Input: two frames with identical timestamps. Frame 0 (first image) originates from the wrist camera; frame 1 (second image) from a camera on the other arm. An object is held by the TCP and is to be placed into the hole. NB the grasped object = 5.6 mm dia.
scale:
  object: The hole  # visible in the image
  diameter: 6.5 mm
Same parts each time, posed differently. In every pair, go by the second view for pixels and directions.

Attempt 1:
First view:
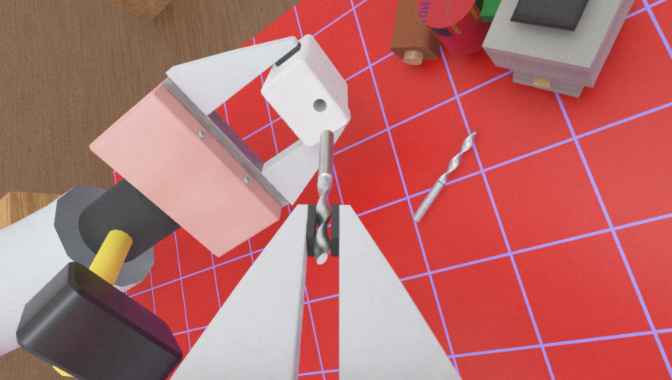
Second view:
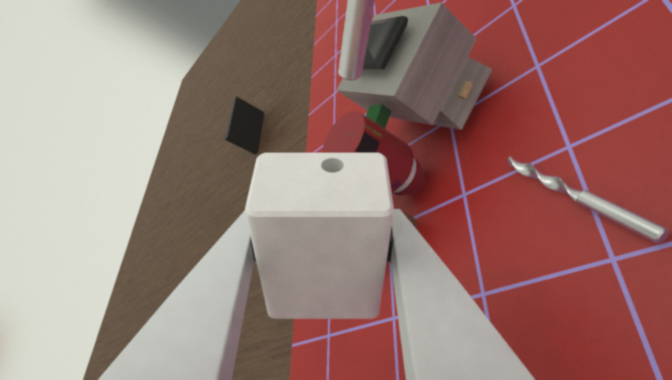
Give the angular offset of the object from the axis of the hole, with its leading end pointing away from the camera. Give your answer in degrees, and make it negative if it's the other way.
4
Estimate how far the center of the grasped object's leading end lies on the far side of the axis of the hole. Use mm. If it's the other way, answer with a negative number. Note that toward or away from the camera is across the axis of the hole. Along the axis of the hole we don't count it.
2.1
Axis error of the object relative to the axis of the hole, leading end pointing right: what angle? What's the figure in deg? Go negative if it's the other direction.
-6
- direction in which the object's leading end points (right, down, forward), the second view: [-0.11, 0.68, 0.73]
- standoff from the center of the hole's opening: 26.4 mm

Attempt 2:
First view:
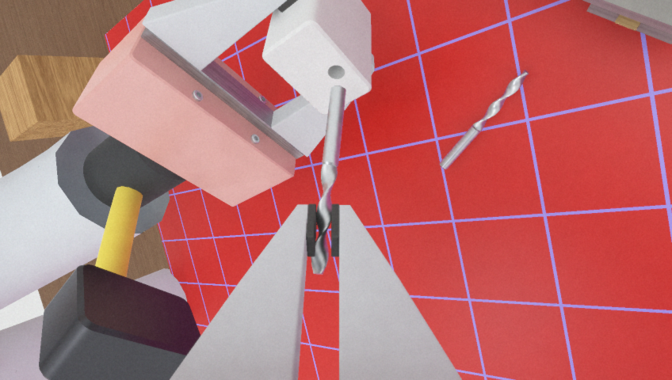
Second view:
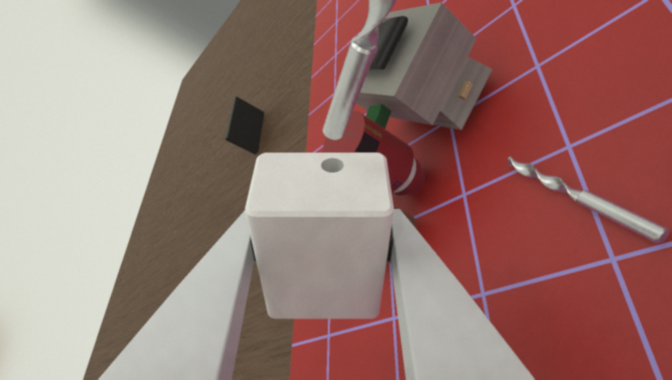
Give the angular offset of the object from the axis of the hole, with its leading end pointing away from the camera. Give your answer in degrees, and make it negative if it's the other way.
15
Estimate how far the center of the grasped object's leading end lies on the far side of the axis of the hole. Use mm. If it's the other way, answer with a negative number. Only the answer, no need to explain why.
1.5
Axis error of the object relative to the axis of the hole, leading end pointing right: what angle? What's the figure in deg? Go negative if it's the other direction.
-13
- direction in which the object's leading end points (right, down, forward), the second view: [-0.24, 0.51, 0.83]
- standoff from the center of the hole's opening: 10.1 mm
